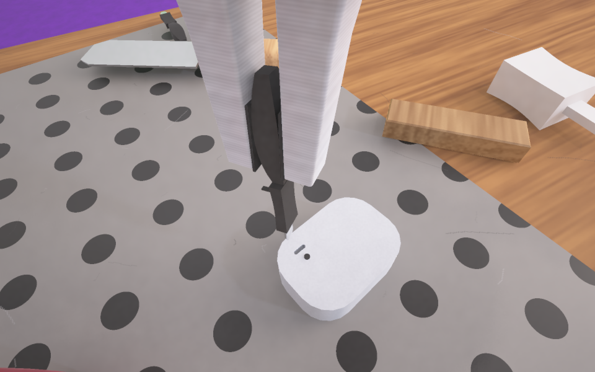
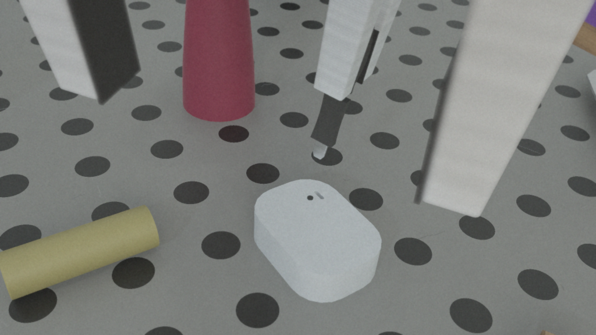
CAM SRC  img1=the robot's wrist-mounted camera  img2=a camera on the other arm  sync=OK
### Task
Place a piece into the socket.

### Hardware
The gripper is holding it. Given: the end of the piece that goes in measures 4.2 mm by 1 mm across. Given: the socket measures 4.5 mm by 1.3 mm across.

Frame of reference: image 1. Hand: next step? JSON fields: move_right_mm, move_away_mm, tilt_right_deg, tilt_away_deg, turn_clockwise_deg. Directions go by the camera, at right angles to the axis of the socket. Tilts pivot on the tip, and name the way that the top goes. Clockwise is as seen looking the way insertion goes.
{"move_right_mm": 2.8, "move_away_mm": 1.9, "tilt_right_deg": 2, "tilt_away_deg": -10, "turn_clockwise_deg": 25}
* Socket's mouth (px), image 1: (299, 249)
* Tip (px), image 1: (289, 236)
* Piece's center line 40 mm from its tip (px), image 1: (272, 114)
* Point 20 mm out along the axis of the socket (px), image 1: (298, 217)
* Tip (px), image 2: (317, 157)
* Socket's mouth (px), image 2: (319, 194)
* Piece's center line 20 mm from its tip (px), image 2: (335, 103)
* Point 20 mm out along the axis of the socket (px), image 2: (325, 144)
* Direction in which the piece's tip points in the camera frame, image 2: [-0.24, 0.78, 0.58]
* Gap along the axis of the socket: 1.3 cm
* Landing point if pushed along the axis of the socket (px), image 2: (313, 188)
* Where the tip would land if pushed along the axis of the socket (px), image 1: (291, 255)
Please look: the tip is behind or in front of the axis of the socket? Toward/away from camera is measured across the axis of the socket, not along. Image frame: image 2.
Behind
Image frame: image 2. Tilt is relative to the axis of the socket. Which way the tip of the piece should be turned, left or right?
It should be turned to the right.
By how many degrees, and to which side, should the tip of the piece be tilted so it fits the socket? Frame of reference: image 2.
10° to the right
